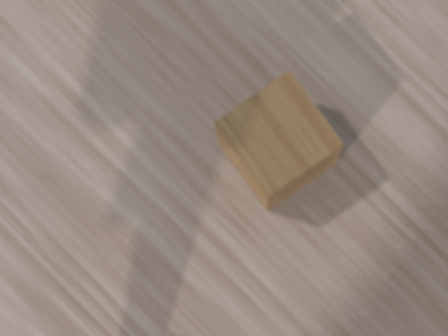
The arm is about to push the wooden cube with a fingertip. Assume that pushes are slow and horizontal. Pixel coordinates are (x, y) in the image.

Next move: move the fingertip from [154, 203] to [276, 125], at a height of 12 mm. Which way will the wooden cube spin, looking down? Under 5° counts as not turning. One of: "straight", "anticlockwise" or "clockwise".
clockwise
